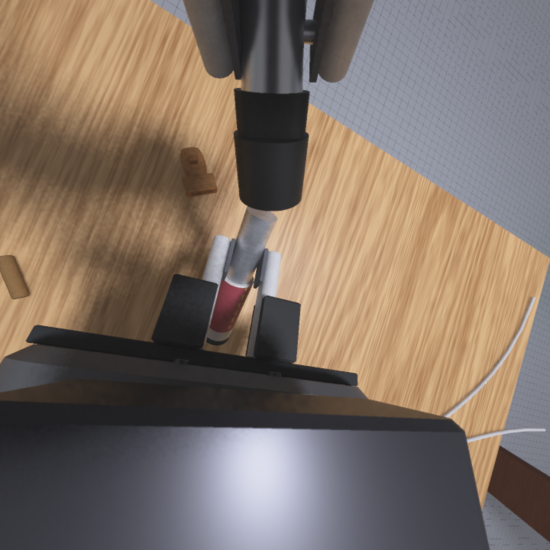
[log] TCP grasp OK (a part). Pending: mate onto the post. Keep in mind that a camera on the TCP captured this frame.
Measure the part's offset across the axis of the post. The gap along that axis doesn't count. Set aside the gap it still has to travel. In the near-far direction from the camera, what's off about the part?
It's too near the camera.

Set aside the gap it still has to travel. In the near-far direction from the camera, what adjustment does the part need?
Move it farther from the camera.

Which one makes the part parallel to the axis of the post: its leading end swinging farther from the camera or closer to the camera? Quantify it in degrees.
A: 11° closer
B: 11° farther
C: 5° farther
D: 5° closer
A

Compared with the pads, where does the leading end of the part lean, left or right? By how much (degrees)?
0°

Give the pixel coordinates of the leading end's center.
(270, 196)

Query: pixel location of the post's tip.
(262, 213)

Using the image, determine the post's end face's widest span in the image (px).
33

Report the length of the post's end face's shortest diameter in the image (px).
11

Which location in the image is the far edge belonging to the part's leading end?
(273, 184)

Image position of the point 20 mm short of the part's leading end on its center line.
(271, 138)

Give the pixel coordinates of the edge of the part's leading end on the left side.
(240, 193)

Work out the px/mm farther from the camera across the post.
0.7

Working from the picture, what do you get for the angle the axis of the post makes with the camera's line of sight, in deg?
70

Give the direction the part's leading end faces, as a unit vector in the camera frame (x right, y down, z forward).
[-0.03, 0.71, 0.70]

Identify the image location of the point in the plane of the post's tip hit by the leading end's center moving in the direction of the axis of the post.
(259, 225)

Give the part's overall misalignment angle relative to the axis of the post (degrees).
22
